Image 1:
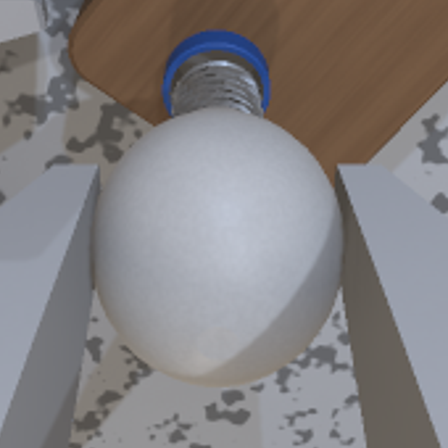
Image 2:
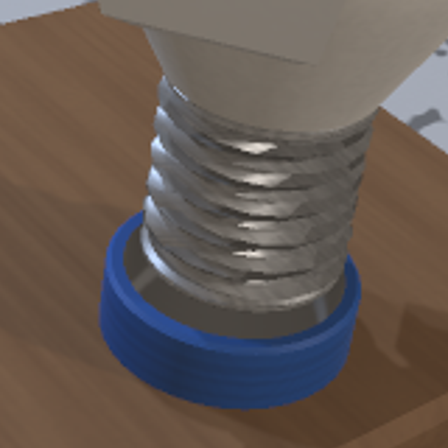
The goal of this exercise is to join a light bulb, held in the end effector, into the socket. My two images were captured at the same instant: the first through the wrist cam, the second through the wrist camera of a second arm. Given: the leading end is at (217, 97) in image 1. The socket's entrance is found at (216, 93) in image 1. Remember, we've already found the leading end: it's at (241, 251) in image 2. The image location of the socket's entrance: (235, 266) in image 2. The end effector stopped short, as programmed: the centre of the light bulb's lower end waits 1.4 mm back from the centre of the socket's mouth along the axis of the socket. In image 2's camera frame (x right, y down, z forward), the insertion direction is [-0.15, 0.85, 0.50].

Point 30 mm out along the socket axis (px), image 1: (216, 194)
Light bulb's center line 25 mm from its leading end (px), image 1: (217, 180)
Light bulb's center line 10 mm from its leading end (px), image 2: (259, 147)
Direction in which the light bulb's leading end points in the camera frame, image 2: [-0.15, 0.85, 0.50]
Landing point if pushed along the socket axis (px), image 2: (239, 265)
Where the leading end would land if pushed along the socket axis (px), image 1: (217, 94)
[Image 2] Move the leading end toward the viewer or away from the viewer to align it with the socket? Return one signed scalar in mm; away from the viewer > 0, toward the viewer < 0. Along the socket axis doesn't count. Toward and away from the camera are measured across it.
-0.2
